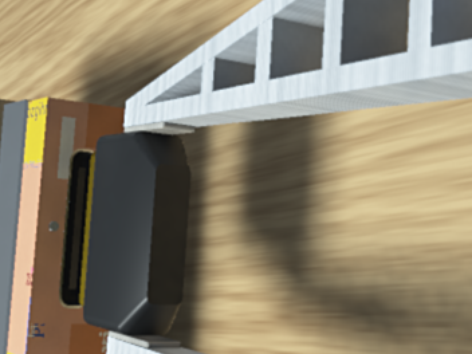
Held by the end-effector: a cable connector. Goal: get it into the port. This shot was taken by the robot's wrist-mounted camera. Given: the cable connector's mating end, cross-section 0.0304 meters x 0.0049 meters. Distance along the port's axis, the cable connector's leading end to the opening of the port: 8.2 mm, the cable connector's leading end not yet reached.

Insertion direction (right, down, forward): [-0.51, 0.05, 0.86]
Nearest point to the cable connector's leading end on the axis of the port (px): (96, 229)
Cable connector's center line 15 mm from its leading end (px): (133, 231)

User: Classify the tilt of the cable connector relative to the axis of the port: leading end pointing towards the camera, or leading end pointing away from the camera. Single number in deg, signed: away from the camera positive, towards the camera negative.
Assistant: 0

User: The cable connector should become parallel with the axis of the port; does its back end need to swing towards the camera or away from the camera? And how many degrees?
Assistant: 0 deg
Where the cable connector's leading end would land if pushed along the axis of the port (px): (78, 227)
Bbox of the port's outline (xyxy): [61, 151, 96, 305]
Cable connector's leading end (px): (96, 228)
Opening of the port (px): (79, 227)
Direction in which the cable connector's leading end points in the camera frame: [-0.51, 0.05, 0.86]
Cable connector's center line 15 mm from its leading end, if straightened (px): (132, 231)

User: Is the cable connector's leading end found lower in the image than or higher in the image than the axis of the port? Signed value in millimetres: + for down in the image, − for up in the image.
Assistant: -0.1
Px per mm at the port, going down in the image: 5.0
